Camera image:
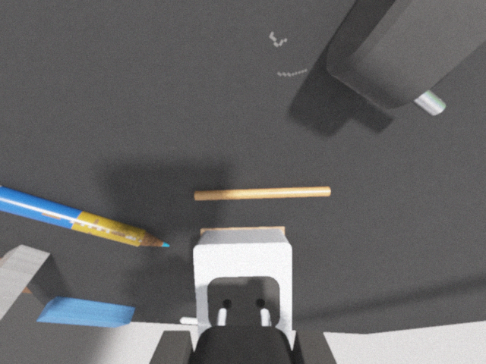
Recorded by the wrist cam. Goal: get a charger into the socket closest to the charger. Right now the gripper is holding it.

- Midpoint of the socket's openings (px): [243, 303]
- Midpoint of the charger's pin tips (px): [243, 312]
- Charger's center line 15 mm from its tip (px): [243, 342]
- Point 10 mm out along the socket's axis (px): [243, 318]
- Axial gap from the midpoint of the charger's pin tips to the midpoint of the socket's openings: 18.4 mm
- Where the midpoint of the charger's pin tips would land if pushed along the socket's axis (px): [243, 286]
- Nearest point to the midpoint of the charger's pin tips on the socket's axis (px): [244, 333]

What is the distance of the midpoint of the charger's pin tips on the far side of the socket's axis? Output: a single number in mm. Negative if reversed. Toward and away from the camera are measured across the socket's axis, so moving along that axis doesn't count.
-10.7

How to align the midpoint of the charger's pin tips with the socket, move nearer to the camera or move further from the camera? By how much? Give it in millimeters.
Further, 10.7 mm

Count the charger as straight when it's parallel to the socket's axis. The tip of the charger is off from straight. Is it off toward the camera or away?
away

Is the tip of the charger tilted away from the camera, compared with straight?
Yes
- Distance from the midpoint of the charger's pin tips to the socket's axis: 10.7 mm
